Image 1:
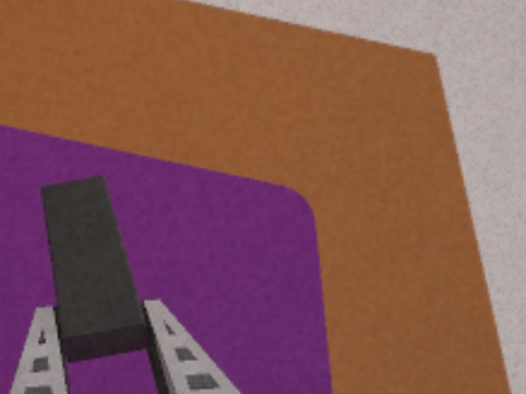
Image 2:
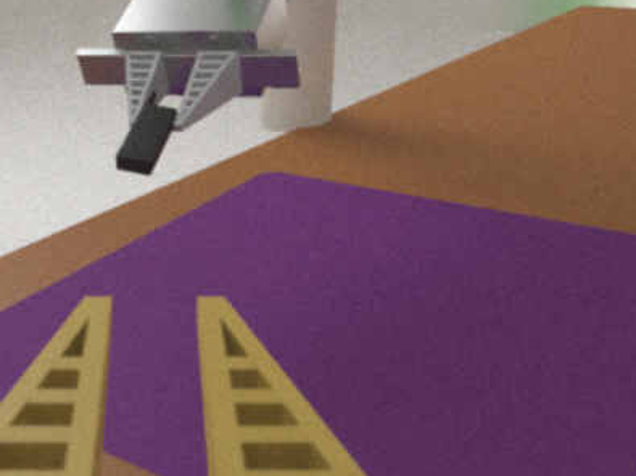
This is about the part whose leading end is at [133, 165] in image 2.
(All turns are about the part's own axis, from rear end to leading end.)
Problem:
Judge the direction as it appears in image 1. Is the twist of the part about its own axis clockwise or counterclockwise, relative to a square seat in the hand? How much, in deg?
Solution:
counterclockwise, 10°

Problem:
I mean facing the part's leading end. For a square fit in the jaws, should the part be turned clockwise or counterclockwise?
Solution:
counterclockwise
